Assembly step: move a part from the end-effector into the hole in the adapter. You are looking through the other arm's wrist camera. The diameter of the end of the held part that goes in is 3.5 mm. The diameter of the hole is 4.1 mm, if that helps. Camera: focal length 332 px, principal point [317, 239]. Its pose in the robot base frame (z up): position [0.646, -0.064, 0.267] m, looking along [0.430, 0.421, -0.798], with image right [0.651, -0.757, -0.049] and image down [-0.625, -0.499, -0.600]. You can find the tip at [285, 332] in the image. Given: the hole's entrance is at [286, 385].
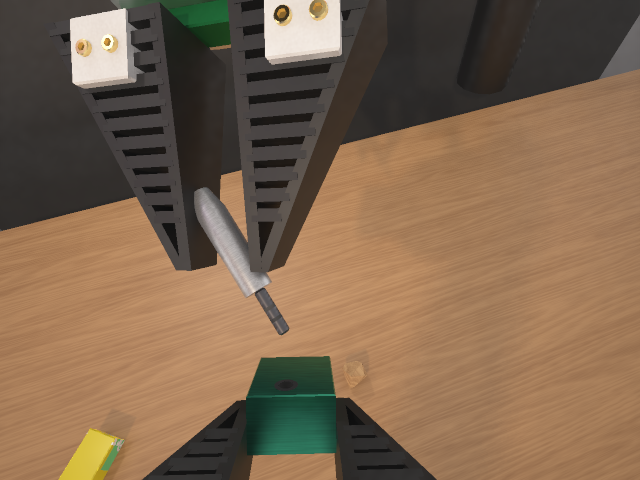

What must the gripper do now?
Swing the part's back end 31° right and 12° towards the camera, pivoting on its tip. Then push it straight in.
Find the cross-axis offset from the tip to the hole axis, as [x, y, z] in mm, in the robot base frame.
[0.0, 0.0, 0.1]
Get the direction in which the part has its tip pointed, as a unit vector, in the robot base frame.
[-0.21, -0.86, -0.46]
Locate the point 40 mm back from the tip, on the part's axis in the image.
[212, 213]
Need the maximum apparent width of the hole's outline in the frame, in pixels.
15 px
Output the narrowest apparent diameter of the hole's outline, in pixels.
7 px
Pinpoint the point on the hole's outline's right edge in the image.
[293, 384]
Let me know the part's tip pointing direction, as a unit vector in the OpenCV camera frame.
[0.54, 0.84, -0.08]
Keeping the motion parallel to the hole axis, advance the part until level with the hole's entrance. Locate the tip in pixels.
[286, 384]
